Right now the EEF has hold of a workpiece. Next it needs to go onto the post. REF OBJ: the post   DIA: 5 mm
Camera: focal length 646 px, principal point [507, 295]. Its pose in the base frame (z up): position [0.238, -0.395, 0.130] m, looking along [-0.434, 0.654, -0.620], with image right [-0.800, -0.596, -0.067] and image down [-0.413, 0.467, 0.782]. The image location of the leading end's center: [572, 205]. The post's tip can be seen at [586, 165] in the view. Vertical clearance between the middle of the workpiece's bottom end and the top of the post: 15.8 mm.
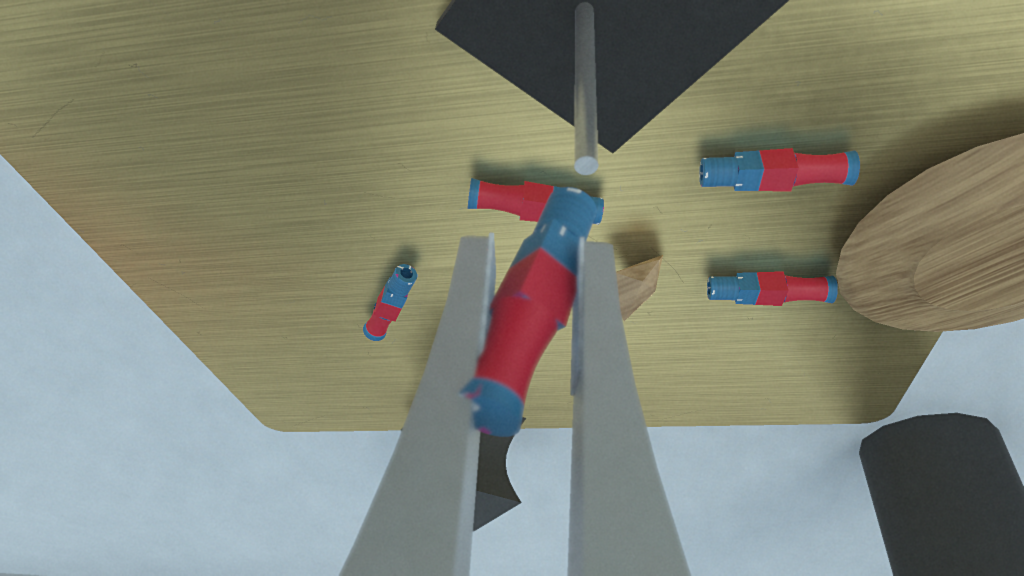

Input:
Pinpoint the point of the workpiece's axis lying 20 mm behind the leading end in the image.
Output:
[541, 281]
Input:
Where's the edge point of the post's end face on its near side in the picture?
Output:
[586, 156]
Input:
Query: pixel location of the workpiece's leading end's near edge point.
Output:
[572, 186]
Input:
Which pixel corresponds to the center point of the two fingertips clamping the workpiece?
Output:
[535, 255]
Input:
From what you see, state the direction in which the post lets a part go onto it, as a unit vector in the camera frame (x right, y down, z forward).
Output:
[0.07, -0.78, 0.62]
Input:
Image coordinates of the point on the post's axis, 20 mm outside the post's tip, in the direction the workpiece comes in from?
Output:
[587, 234]
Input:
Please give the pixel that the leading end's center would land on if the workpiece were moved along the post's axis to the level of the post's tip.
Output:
[572, 152]
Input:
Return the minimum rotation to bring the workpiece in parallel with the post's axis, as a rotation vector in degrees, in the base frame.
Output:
[9, -13, 0]
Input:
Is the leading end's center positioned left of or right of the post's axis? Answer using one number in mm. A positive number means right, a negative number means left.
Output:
-2.8
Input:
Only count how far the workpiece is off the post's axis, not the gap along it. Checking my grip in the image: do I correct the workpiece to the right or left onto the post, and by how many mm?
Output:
Right, 2.8 mm
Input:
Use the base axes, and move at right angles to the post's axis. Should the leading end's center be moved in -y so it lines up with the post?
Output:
No
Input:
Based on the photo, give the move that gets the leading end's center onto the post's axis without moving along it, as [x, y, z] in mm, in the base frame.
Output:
[-4.5, 0.9, 0.0]
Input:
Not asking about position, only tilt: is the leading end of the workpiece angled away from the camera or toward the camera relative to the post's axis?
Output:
Away
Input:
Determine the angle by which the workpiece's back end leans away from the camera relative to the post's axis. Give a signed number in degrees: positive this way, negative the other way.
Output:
-2
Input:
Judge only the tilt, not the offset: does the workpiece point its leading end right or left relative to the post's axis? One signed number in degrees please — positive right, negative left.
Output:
+15
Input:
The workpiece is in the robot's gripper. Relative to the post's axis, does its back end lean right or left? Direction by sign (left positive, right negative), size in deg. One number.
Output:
+15
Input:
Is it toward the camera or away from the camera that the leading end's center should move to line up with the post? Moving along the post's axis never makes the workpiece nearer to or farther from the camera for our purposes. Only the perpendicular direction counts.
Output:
Away
